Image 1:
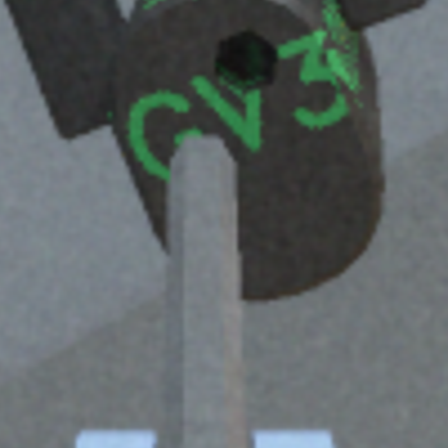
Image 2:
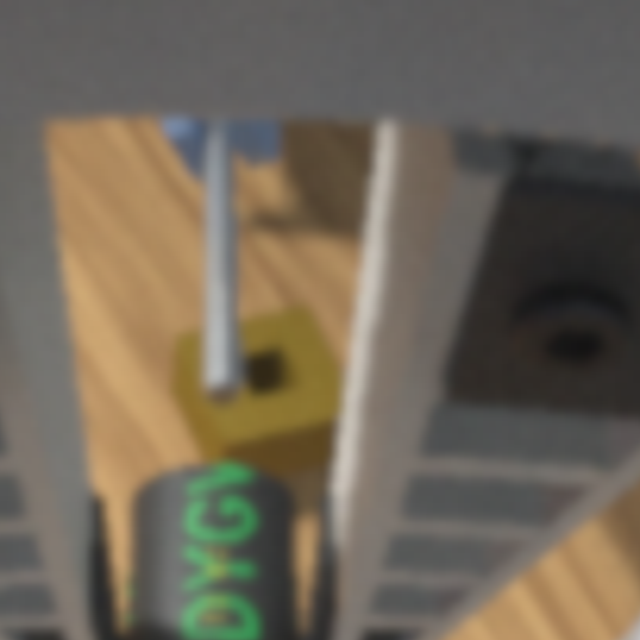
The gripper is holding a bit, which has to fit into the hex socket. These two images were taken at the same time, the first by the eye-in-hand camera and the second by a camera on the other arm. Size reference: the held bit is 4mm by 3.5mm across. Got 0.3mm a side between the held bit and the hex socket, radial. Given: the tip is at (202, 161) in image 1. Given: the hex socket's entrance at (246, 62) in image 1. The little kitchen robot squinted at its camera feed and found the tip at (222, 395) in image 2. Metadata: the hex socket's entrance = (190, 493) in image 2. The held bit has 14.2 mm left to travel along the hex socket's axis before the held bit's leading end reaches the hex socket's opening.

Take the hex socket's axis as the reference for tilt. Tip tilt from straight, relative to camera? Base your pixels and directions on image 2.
8.7° toward the camera.

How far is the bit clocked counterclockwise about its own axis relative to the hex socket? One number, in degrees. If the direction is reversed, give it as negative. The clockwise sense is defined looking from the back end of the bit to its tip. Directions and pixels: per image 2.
-21.6

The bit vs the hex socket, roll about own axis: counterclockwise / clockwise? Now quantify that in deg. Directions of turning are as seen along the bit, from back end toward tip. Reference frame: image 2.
21.6° clockwise

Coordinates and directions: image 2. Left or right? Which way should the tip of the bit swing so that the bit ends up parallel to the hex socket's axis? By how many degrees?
0.2° left

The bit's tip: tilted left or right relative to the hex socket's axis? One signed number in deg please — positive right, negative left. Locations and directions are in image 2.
0.2

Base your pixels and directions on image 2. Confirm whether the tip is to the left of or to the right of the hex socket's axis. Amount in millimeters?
3 mm right

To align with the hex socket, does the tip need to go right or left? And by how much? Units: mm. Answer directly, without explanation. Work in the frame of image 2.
3 mm left

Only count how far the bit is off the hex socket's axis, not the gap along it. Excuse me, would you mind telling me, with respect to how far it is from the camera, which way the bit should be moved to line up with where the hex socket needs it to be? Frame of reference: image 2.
Nearer the camera

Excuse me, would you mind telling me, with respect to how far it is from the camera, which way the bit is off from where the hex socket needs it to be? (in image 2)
Too far from the camera
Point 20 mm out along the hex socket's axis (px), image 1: (232, 133)
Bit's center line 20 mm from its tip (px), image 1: (203, 304)
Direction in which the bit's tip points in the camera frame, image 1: [0.01, -0.28, 0.96]
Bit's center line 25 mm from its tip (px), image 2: (220, 252)
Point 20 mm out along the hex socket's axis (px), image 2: (191, 341)
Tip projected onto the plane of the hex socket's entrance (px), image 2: (223, 505)
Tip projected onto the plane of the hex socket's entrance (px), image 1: (214, 108)

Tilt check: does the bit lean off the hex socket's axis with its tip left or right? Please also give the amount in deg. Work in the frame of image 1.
3.4° left

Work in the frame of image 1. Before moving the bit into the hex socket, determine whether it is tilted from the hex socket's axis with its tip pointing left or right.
Left

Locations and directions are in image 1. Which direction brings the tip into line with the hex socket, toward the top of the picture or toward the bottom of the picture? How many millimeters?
3 mm up

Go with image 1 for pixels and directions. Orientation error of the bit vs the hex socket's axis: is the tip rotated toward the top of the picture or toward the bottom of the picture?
Up

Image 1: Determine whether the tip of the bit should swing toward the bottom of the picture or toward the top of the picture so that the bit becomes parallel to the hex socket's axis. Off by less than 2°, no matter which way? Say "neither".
Down
